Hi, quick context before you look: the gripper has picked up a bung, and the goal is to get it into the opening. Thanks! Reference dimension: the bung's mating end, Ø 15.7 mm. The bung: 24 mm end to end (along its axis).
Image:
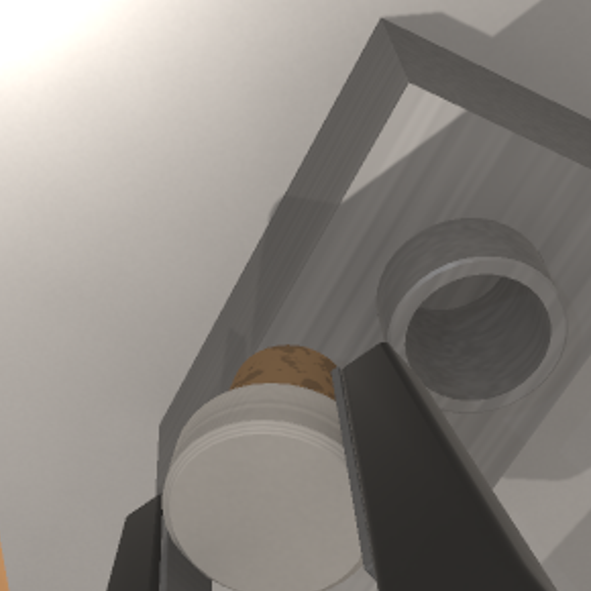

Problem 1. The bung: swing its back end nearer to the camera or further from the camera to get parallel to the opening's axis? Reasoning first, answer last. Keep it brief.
Tip at (290,397)
20 mm back along its center line: (273,497)
If it were straight, that would be at (302,500)
The difference has a component of 8.8 px nearer to the camera
At about 7.98 px/mm, that's 8.8 / 7.98 = 1.1 mm
Its back end leans asin(1.1 / 20) = 3° that way, so its tip points further from the camera
So: further
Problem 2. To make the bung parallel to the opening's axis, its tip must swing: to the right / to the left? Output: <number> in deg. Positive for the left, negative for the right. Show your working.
Tip at (290,397)
20 mm back along its center line: (273,497)
If it were straight, that would be at (302,500)
The difference has a component of 27.1 px to the left
At about 9.79 px/mm, that's 27.1 / 9.79 = 2.8 mm
Its back end leans asin(2.8 / 20) = 8° that way, so its tip points to the right
So: 8
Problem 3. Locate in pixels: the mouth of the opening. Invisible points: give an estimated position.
(477,339)
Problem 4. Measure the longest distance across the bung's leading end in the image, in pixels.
119
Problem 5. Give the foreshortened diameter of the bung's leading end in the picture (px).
101
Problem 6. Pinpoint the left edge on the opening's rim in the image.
(406,356)
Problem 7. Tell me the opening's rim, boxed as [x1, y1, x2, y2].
[405, 274, 550, 400]
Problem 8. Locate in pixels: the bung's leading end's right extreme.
(348,387)
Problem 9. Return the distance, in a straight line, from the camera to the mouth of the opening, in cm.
15.0 cm
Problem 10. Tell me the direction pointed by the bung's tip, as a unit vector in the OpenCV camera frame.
[0.16, -0.50, 0.85]
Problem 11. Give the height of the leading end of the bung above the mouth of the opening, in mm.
2.8
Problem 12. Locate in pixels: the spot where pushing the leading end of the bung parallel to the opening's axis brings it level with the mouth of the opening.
(289,384)
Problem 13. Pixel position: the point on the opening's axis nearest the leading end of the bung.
(482,351)
